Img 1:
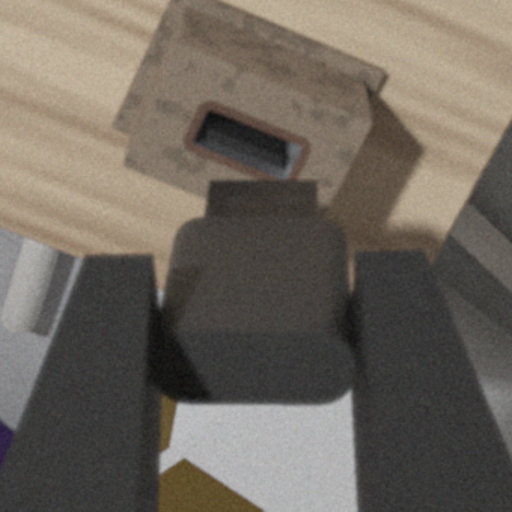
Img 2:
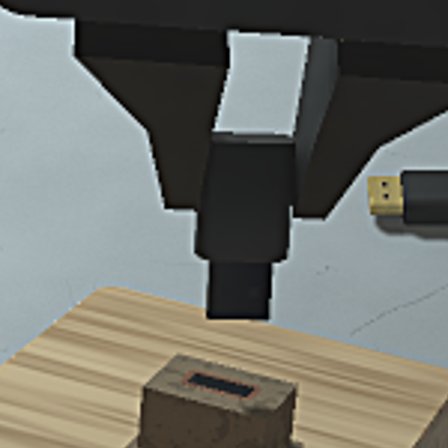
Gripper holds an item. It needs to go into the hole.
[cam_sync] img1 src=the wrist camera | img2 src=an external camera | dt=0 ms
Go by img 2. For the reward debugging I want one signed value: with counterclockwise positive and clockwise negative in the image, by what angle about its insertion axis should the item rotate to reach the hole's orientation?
-25°

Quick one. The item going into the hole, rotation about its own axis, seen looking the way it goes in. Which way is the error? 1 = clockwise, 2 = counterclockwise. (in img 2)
2

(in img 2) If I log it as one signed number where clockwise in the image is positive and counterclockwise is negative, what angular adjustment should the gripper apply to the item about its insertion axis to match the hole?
25°

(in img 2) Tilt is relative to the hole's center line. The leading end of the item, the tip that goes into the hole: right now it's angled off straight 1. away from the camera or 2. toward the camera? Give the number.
2

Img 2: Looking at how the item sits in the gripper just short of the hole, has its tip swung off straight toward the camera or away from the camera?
Its tip has swung 4° toward the camera.

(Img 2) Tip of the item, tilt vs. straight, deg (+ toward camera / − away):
4°

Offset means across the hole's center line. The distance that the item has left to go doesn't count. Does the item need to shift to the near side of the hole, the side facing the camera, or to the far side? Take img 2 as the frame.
near

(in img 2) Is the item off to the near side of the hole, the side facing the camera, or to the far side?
far

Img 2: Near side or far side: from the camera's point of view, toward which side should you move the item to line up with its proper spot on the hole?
Near side

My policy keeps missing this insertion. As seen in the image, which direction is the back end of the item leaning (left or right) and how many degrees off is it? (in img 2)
Left, 2 degrees

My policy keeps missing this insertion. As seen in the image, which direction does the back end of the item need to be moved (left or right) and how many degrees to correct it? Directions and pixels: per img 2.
Right, 2 degrees

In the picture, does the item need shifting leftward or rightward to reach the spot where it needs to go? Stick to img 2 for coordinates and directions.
It needs shifting leftward.

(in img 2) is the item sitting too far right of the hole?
yes

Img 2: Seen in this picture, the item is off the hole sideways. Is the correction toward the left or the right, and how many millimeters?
Toward the left, 1.7 mm
